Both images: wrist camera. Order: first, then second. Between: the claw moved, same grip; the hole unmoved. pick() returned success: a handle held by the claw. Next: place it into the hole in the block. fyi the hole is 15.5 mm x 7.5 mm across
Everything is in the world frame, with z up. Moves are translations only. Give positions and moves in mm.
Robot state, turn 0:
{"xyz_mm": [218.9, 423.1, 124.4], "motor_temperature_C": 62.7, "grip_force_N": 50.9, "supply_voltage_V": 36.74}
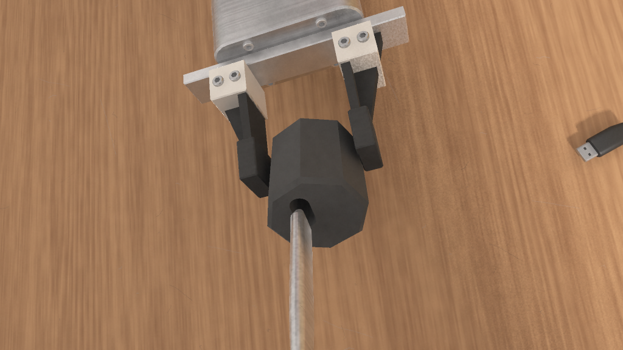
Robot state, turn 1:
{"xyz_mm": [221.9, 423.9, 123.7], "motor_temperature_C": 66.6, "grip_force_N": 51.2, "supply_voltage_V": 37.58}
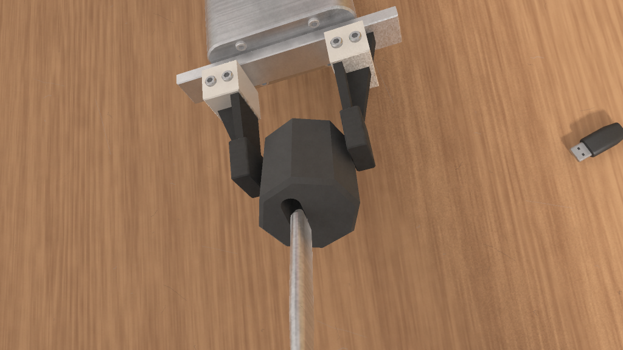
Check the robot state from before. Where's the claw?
[221.9, 423.9, 123.7]
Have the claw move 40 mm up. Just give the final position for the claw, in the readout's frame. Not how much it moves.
[221.9, 423.9, 163.7]
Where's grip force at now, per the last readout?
51.2 N
